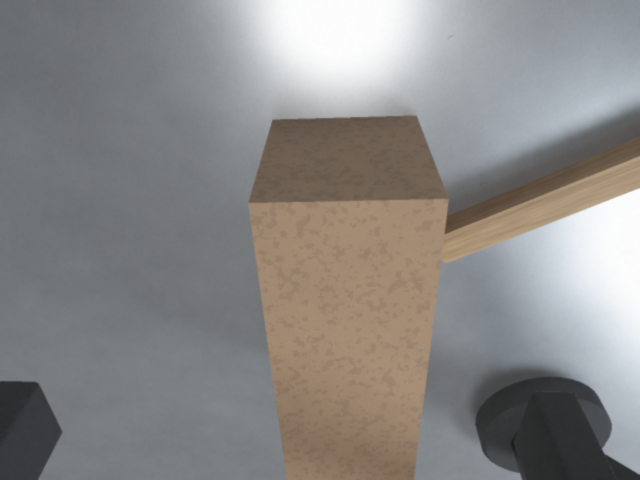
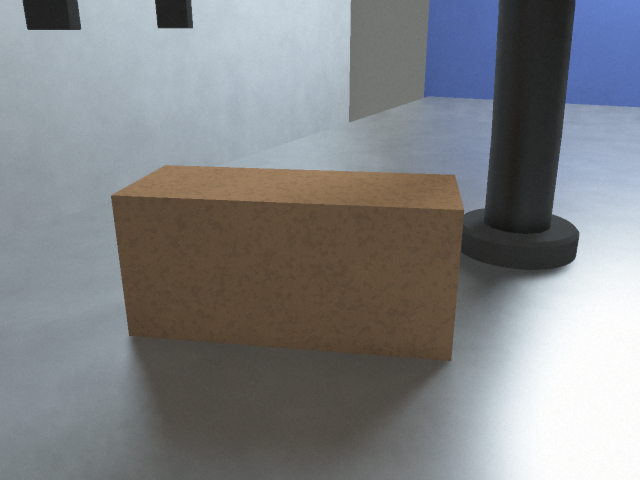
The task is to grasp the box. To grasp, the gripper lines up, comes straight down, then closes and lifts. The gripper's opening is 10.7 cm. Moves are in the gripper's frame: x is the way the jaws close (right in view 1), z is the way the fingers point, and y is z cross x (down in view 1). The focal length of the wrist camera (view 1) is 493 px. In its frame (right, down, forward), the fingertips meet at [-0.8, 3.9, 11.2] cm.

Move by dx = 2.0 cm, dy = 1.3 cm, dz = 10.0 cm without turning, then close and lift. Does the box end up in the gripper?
Yes
